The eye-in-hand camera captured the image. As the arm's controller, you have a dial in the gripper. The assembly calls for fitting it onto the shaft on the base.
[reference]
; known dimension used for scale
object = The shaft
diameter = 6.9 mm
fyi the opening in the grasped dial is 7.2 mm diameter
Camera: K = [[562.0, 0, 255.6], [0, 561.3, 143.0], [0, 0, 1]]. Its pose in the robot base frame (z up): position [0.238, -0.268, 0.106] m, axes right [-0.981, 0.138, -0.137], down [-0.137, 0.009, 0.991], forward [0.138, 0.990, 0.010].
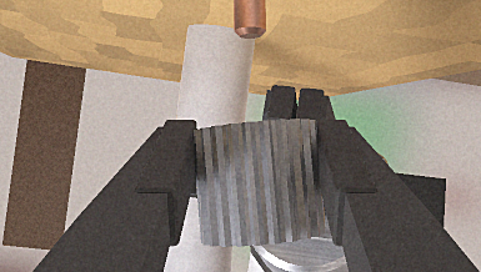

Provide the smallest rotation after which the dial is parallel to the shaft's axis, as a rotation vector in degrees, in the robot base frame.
[1, 4, 0]

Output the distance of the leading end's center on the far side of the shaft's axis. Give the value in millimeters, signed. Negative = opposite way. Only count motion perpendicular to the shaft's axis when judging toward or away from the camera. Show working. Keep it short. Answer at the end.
Leading end at (253, 126), shaft at (250, 36)
Gap along the axis ≈ 19.3 mm
Pushed straight on, it lands at (252, 36)
Its miss has a component of 0.1 px to the far side
Scale that way ≈ 1.1 px/mm
Offset = 0.1 / 1.1 = 0.1 mm
So: 0.1

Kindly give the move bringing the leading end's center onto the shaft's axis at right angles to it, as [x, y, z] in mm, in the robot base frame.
[0.4, -0.2, 0.1]

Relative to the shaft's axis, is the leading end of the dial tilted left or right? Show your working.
Leading end at (253, 126)
20 mm back along its center line: (262, 220)
If it were straight, that would be at (255, 221)
The difference has a component of 6.6 px right
At about 4.75 px/mm, that's 6.6 / 4.75 = 1.4 mm
Its rear end leans asin(1.4 / 20) = 4° that way, so its leading end points left
So: Left

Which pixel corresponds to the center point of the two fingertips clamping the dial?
(256, 142)

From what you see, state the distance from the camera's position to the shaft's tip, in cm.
12.2 cm

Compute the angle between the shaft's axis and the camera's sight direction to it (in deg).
77

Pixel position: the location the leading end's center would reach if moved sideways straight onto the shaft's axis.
(251, 126)
